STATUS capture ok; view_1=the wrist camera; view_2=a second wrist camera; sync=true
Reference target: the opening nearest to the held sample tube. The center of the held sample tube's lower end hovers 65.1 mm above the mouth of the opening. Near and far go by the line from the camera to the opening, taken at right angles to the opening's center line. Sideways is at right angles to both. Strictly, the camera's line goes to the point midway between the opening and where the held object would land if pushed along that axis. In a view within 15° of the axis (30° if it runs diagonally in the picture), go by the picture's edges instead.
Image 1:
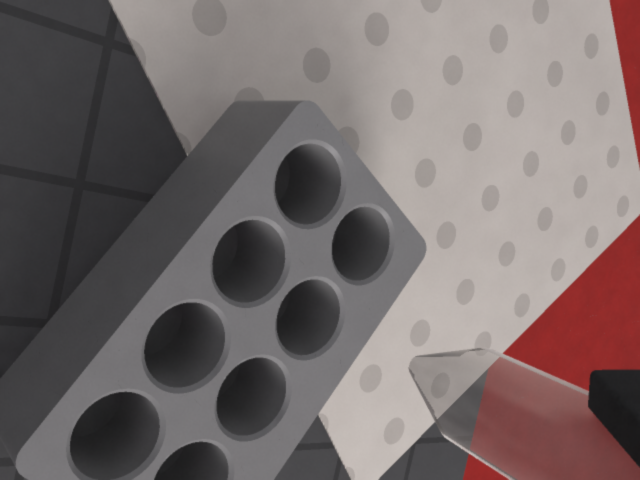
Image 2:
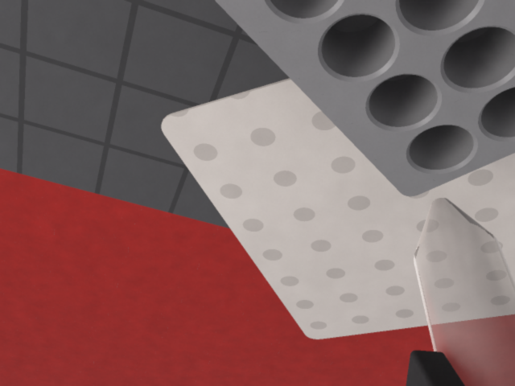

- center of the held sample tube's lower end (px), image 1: (417, 366)
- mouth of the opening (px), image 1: (311, 318)
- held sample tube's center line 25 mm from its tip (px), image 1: (474, 396)
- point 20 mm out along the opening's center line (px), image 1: (343, 332)
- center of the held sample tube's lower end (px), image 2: (440, 204)
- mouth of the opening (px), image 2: (403, 104)
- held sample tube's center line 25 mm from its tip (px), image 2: (456, 256)
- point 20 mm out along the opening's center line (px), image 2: (408, 133)
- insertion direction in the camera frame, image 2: [0.06, -0.74, 0.67]
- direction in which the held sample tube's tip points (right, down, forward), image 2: [0.05, -0.66, 0.75]
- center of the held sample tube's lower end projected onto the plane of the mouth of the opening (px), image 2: (416, 92)
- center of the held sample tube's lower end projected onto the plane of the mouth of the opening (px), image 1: (296, 312)

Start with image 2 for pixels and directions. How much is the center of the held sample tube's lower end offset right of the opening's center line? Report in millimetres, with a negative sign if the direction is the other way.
6.3

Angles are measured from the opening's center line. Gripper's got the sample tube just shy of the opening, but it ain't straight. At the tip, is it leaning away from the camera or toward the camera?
Away

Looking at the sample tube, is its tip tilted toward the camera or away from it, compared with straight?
away

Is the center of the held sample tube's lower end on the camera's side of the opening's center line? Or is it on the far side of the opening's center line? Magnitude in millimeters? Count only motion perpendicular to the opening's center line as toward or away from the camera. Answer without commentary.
4.7 mm to the camera's side

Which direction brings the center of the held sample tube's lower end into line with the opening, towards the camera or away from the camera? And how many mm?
4.7 mm away

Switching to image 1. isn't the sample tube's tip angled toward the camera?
no

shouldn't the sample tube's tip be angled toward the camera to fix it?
yes
